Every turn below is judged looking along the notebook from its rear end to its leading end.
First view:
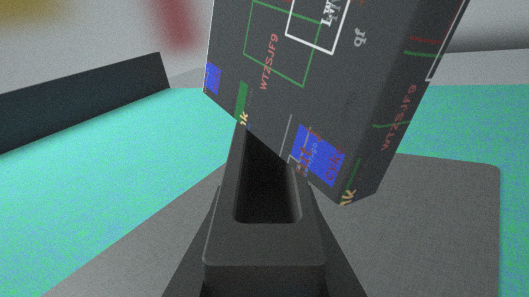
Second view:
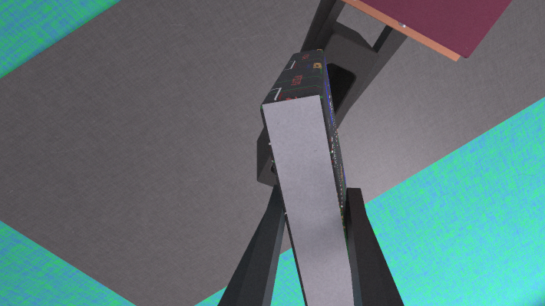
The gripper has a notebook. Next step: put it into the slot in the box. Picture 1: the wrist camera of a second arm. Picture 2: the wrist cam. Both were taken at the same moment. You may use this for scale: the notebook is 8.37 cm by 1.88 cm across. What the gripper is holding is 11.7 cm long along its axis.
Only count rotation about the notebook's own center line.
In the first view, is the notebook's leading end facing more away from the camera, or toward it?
away
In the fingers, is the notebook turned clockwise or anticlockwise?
anticlockwise
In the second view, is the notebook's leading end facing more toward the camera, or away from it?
away
